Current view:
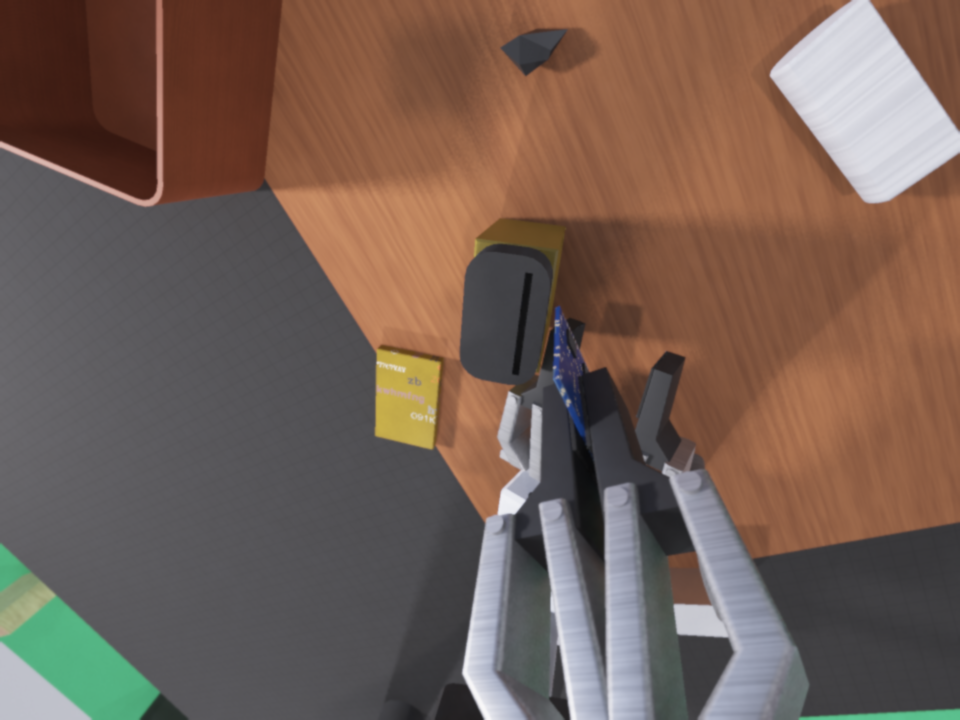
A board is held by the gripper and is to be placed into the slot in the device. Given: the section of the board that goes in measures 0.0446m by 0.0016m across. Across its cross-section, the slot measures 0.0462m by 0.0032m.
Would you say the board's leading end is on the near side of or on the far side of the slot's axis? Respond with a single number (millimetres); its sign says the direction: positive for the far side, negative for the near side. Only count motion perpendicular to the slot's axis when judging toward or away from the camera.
0

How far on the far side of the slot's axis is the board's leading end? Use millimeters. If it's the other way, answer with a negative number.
0

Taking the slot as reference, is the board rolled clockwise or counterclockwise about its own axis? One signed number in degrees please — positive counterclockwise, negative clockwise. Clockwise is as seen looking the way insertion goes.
32

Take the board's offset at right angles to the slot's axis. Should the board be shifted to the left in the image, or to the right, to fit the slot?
It should be shifted to the left.

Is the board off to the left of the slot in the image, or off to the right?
It's off to the right.

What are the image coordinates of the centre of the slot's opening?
[521, 326]

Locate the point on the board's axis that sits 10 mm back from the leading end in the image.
[582, 370]

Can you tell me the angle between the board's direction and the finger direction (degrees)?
17°

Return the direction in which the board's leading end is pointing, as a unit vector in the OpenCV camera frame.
[0.15, -0.43, 0.89]

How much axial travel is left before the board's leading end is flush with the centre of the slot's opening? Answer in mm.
19 mm

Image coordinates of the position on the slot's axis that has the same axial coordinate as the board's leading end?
[514, 344]

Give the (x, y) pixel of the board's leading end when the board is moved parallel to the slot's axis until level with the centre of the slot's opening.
[582, 338]

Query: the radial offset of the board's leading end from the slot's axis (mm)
25 mm
